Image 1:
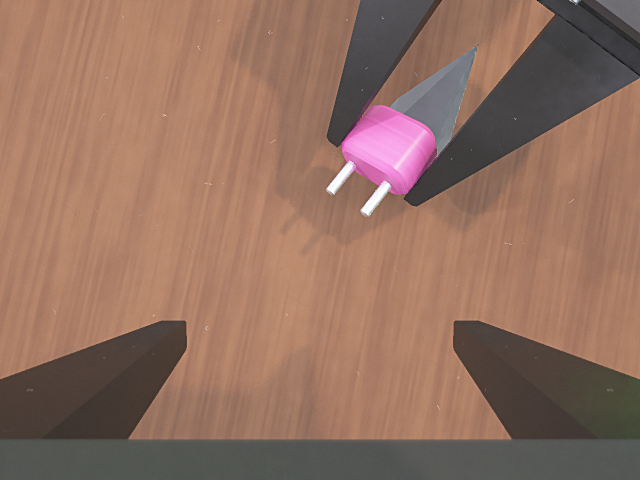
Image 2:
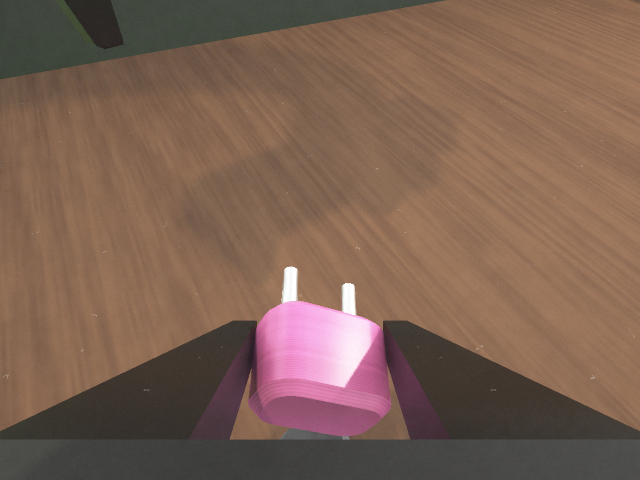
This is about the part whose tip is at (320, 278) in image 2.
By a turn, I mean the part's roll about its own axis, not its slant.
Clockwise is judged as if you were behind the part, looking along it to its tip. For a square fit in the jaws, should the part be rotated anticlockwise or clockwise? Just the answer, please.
anticlockwise
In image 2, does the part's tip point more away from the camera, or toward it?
away
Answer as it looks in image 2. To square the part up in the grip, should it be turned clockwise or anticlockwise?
anticlockwise
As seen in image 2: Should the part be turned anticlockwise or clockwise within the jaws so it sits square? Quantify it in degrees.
25 deg anticlockwise
